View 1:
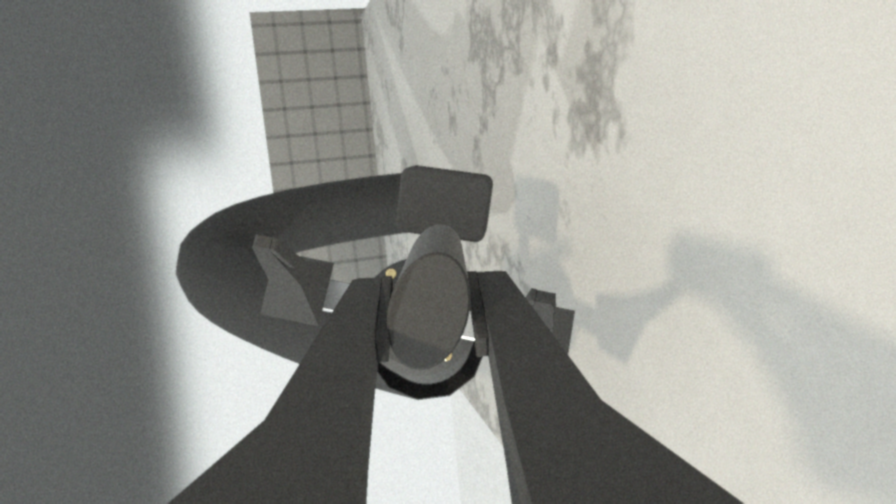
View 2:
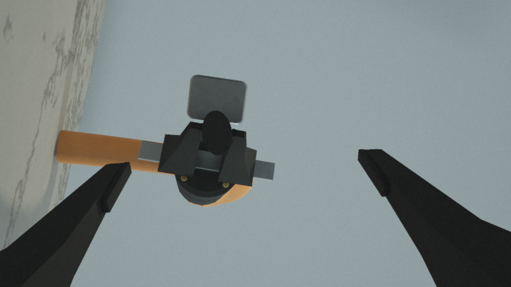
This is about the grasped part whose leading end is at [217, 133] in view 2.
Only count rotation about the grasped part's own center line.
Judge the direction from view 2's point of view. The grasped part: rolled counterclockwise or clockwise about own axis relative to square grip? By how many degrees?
Counterclockwise, 18°
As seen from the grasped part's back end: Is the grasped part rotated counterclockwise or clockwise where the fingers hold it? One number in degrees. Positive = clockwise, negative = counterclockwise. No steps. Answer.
18
